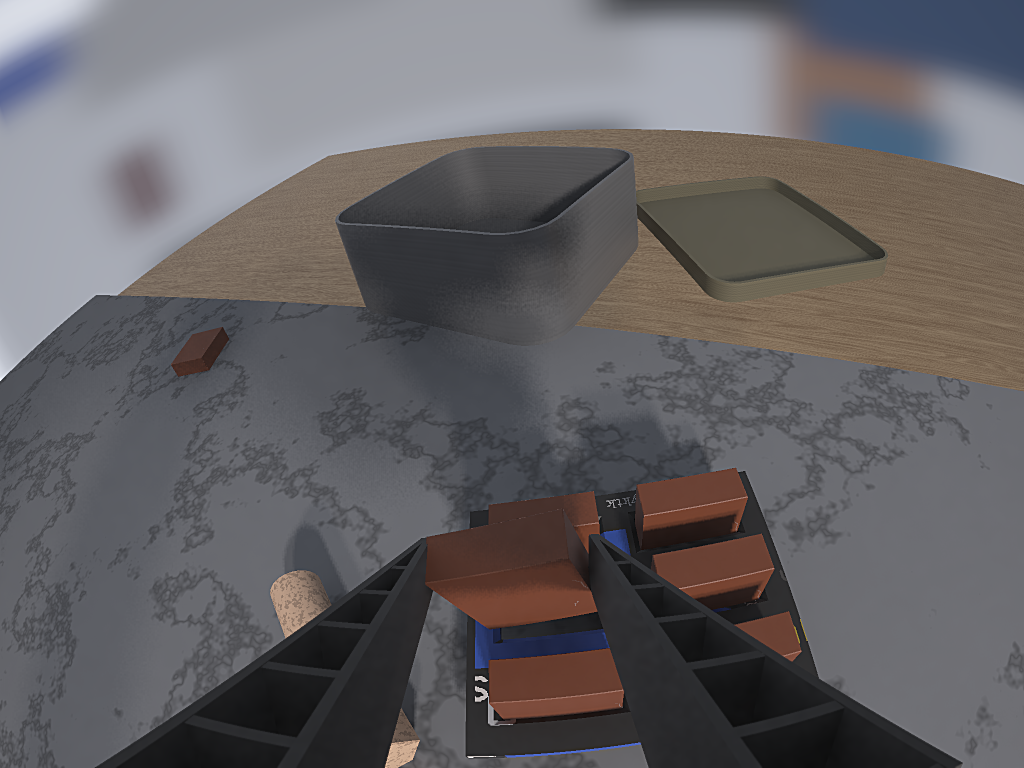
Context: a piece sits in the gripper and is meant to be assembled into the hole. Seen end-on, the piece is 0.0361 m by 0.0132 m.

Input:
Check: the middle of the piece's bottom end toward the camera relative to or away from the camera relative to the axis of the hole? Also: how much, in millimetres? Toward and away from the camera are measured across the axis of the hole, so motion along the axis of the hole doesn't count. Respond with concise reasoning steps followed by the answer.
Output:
Lower end at (543, 601), hole at (554, 613)
Gap along the axis ≈ 12.3 mm
Pushed straight in, it lands at (547, 616)
Its miss has a component of 1.3 px toward the camera
Scale that way ≈ 2.7 px/mm
Offset = 1.3 / 2.7 = 0.5 mm
Answer: toward, 0.5 mm
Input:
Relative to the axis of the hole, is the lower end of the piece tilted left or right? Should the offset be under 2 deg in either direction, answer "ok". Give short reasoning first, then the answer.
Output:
Lower end at (543, 601)
30 mm back along its center line: (511, 567)
If it were straight, that would be at (530, 554)
The difference has a component of 22.4 px left
At about 3.85 px/mm, that's 22.4 / 3.85 = 5.8 mm
Its top leans asin(5.8 / 30) = 11° that way, so its lower end points right
Answer: right
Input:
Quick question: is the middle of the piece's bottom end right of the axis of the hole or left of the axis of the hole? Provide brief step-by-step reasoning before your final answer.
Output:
Lower end at (543, 601), hole at (554, 613)
Gap along the axis ≈ 12.3 mm
Pushed straight in, it lands at (547, 616)
Its miss has a component of 6.7 px left
Scale that way ≈ 3.05 px/mm
Offset = 6.7 / 3.05 = 2.2 mm
Answer: left
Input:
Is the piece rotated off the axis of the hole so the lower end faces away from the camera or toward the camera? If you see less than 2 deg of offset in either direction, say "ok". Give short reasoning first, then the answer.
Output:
Lower end at (543, 601)
30 mm back along its center line: (511, 567)
If it were straight, that would be at (530, 554)
The difference has a component of 6.9 px toward the camera
At about 3.26 px/mm, that's 6.9 / 3.26 = 2.1 mm
Its top leans asin(2.1 / 30) = 4° that way, so its lower end points away from the camera
Answer: away
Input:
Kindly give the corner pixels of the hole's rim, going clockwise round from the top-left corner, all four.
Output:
(498, 600), (607, 588), (612, 625), (499, 637)
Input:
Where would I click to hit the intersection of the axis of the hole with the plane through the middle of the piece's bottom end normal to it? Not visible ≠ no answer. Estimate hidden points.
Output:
(550, 598)
